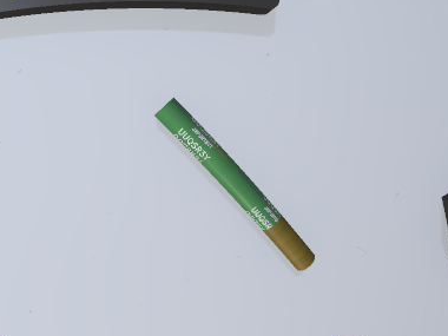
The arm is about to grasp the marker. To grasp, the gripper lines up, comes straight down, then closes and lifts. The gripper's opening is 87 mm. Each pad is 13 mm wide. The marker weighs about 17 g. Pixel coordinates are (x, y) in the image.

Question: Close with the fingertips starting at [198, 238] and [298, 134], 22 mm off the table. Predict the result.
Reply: The fingers miss it, and close on air.
